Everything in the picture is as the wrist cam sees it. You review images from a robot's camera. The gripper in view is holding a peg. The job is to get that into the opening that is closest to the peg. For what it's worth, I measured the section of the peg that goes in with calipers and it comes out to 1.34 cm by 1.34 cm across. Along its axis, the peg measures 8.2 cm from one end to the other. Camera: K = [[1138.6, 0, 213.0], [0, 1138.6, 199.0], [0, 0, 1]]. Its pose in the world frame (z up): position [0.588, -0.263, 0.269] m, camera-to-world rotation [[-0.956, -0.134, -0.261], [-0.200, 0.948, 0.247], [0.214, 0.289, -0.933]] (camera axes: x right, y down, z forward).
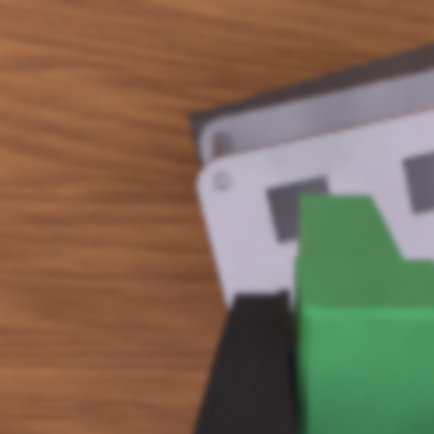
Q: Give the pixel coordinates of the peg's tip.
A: (334, 229)
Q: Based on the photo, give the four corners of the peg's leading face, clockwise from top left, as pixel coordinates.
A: (299, 194), (371, 194), (369, 264), (297, 263)
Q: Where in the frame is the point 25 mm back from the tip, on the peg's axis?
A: (344, 263)
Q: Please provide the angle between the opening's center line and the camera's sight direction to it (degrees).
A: 21.2
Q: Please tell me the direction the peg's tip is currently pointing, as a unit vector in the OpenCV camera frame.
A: [0.04, -0.20, 0.98]
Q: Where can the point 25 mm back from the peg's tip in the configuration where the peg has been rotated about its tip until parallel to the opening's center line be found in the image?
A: (349, 285)
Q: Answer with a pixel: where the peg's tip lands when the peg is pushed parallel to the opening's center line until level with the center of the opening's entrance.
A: (319, 170)
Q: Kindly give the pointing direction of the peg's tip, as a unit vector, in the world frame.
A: [-0.27, 0.05, -0.96]
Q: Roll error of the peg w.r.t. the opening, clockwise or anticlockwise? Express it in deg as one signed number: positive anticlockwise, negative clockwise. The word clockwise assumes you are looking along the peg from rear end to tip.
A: -13.3
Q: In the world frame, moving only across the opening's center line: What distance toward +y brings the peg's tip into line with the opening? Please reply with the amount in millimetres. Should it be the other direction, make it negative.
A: 10
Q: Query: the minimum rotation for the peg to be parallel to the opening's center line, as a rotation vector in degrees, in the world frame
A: [-8, -4, 2]
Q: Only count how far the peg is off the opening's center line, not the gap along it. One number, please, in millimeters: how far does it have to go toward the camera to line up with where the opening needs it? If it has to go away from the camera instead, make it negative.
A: -8 mm
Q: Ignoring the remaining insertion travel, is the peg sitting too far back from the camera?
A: No.
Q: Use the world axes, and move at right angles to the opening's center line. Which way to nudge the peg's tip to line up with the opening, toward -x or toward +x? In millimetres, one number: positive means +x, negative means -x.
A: 1
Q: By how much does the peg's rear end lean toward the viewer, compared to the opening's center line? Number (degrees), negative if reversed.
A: 9.0
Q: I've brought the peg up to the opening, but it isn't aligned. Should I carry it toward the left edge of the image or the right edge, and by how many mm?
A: The left edge, 6 mm
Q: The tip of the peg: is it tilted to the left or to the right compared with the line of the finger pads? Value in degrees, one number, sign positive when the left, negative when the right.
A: -2.2
